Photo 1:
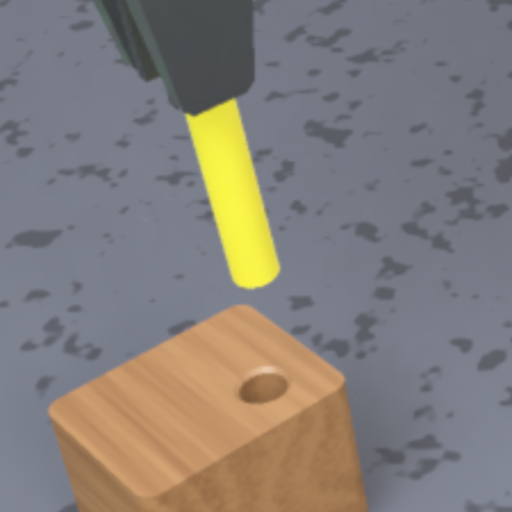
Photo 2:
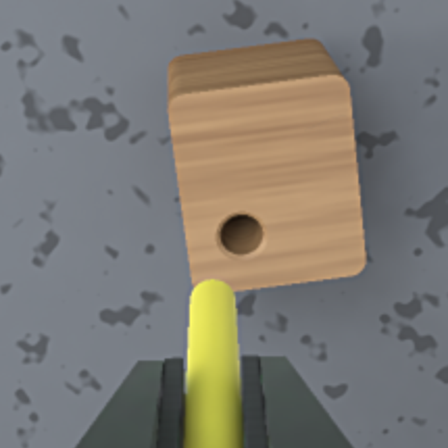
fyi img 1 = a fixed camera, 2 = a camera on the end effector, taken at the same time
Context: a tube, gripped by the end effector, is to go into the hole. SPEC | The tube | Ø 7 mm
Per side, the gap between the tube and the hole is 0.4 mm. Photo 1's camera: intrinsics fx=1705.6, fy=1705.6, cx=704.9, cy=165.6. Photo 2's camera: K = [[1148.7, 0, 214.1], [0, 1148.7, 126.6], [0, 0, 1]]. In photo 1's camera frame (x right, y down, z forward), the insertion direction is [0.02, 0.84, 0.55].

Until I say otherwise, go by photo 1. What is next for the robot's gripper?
Swing the tube's back end 3 degrees to the right and 3 degrees away from the viewer, pivoting on its tip. Move the tube 2.5 mm to the left and 5.7 mm away from the viewer. Then slide it straight in.
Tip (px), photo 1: [255, 272]
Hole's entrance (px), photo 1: [262, 384]
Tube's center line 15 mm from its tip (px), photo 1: [234, 193]
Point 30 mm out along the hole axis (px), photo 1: [229, 233]
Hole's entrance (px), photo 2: [241, 236]
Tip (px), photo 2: [212, 301]
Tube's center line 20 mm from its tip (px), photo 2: [213, 353]
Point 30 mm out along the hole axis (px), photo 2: [254, 308]
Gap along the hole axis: 25.9 mm
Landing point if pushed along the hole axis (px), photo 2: [206, 239]
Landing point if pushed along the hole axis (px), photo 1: [283, 403]

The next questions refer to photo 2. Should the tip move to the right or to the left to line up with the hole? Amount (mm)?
6.2 mm right

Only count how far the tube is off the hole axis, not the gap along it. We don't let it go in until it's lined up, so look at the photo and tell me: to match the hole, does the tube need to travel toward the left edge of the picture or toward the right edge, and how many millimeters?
Toward the right edge, 6.2 mm
